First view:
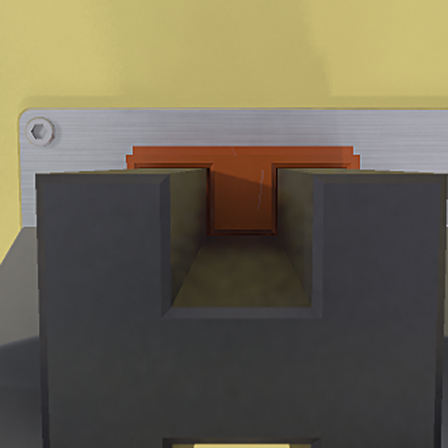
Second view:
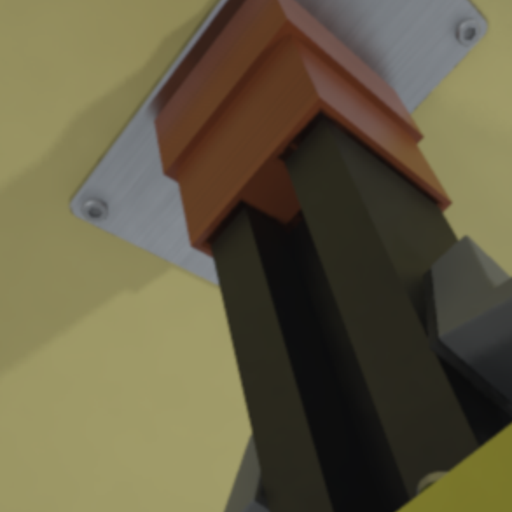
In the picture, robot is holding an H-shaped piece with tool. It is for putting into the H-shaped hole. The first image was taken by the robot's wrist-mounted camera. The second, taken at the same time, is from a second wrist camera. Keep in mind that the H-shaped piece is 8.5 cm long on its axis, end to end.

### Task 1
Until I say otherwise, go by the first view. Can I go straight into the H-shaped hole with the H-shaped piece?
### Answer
Yes. It's lined up and straight, so push it straight in.
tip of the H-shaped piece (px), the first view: [241, 270]
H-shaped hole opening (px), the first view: [242, 271]
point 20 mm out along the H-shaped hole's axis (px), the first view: [243, 285]
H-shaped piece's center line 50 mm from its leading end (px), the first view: [241, 315]
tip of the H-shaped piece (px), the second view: [328, 224]
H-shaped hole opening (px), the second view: [326, 224]
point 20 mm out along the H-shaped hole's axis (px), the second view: [351, 285]
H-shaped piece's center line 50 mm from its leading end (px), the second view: [399, 400]
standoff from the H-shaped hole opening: 0.2 mm
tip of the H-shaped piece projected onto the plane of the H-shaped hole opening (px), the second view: [328, 223]
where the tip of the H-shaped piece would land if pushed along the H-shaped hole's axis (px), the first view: [241, 270]

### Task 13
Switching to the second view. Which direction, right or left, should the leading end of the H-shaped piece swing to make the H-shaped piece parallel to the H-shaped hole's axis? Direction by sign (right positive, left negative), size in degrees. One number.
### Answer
0
